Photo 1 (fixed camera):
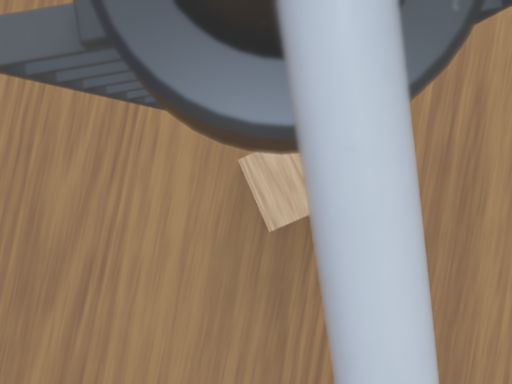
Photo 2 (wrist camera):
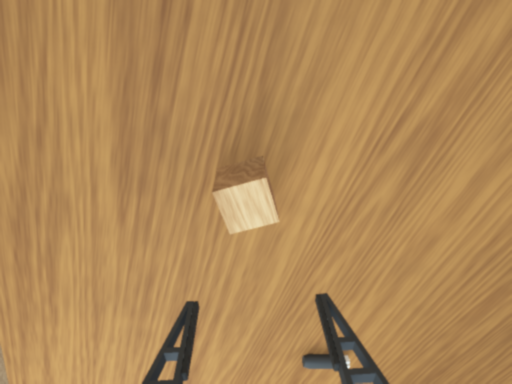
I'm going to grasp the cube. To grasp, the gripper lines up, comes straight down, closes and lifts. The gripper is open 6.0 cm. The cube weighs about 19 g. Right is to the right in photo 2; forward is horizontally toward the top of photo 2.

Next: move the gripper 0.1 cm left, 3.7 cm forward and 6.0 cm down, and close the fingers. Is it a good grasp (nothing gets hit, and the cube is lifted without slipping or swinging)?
Yes

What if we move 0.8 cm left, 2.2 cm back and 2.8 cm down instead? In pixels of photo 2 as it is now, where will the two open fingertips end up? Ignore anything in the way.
(196, 290) and (289, 285)

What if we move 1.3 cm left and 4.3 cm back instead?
(184, 353) and (285, 346)

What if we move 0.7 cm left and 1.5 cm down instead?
(190, 281) and (297, 275)
